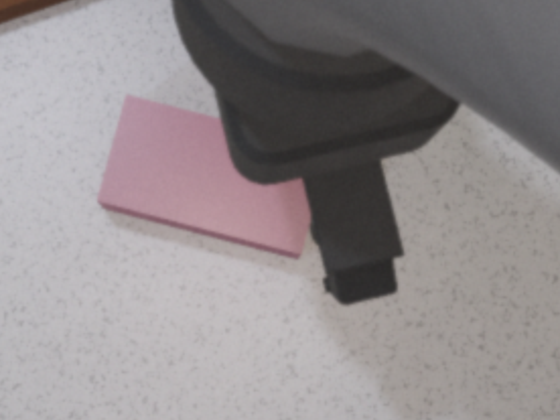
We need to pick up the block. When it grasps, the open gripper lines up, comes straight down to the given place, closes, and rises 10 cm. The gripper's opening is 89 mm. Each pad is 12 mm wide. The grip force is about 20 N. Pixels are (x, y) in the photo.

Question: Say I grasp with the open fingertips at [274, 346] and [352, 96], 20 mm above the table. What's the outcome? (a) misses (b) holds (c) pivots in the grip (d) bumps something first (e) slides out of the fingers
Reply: b
